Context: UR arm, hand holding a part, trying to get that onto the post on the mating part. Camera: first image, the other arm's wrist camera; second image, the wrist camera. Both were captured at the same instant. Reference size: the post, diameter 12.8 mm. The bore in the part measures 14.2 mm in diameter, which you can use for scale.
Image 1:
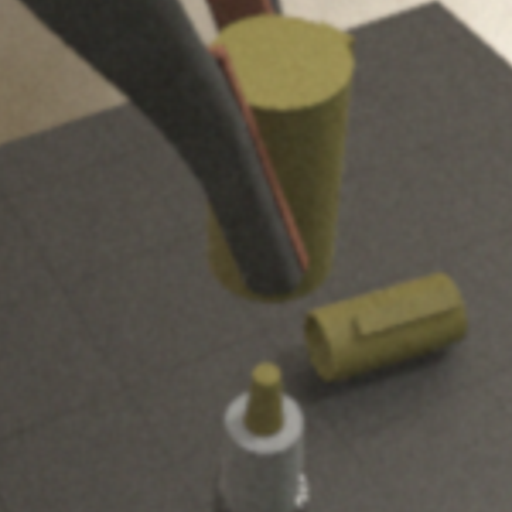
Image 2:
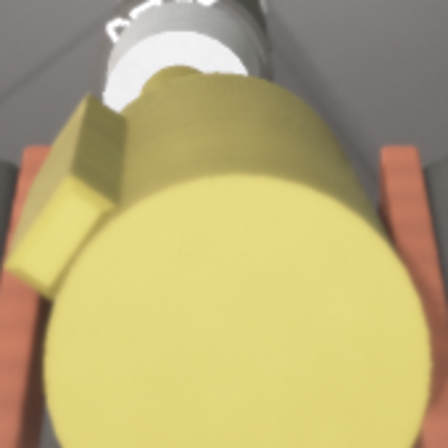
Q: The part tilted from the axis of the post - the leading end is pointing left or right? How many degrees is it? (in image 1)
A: 0°
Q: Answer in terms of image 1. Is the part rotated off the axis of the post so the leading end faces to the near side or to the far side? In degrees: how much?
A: Far side, 2°
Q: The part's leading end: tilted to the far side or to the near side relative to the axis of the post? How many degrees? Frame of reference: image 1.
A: Far side, 2°
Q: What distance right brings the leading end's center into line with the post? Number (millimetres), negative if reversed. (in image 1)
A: 0.4
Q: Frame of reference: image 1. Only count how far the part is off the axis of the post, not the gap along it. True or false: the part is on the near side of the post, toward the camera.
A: True
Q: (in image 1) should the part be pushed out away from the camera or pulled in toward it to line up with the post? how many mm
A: pushed out away from the camera, 2.9 mm
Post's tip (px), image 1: (266, 373)
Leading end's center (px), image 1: (269, 257)
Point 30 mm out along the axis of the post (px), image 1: (274, 226)
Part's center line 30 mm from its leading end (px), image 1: (278, 75)
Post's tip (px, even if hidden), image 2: (176, 131)
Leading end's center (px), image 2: (216, 211)
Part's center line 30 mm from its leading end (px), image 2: (236, 352)
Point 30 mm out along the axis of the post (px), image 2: (164, 218)
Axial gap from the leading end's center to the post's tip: 27.2 mm
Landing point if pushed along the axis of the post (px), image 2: (217, 133)
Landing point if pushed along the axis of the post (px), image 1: (262, 389)
